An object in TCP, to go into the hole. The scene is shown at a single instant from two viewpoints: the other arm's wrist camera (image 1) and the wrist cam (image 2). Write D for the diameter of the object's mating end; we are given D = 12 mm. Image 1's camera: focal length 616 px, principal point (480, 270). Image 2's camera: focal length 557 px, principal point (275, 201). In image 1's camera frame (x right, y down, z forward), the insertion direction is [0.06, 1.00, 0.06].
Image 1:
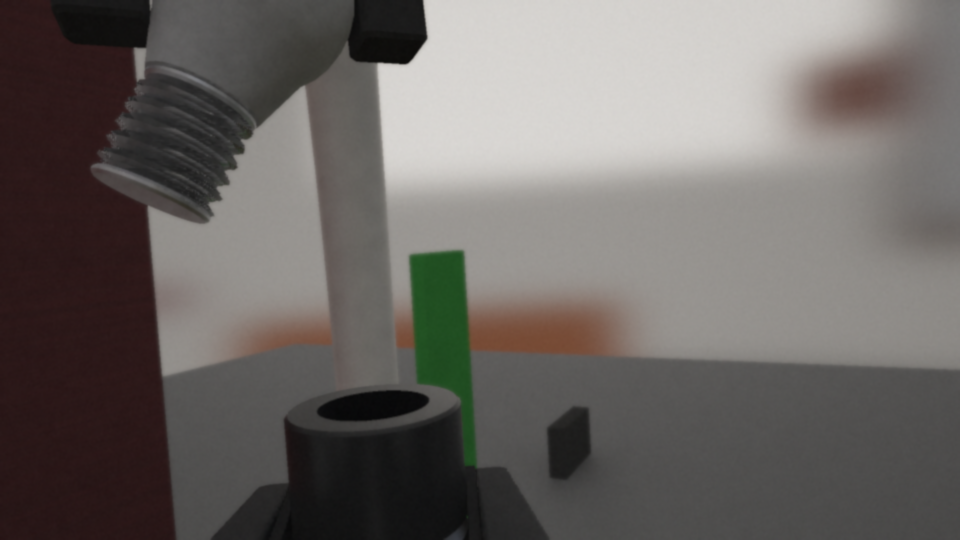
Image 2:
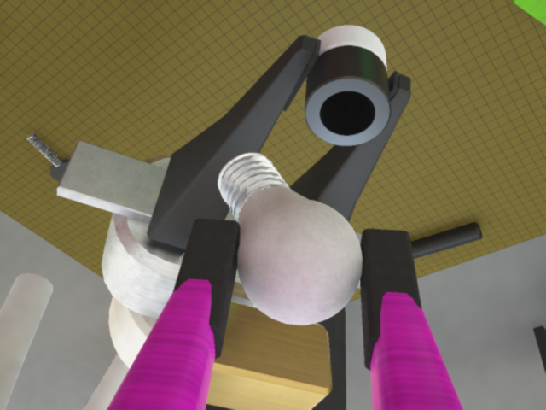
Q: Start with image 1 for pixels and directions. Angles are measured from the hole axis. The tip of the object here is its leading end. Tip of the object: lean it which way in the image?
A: Right
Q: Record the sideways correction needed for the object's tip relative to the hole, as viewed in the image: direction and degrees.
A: Right, 28°
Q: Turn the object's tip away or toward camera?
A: away
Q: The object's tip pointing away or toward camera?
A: toward
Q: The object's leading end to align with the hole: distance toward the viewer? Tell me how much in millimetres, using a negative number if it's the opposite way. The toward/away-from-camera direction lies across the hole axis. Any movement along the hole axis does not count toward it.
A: -0.3
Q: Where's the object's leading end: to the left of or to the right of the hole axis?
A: Left
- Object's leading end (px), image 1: (150, 199)
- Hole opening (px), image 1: (374, 404)
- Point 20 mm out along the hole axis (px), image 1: (361, 228)
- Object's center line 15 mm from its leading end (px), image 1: (216, 73)
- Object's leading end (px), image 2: (244, 176)
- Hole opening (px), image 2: (347, 114)
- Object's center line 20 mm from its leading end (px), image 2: (286, 241)
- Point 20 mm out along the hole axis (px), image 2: (348, 174)
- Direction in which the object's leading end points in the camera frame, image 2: [-0.40, -0.60, 0.69]
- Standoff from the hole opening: 24.0 mm
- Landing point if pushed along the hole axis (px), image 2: (257, 103)
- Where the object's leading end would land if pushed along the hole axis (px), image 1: (171, 434)
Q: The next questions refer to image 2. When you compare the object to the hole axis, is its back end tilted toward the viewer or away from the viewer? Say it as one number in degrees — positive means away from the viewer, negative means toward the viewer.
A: -7
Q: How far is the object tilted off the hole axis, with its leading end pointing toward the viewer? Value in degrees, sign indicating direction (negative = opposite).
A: -7
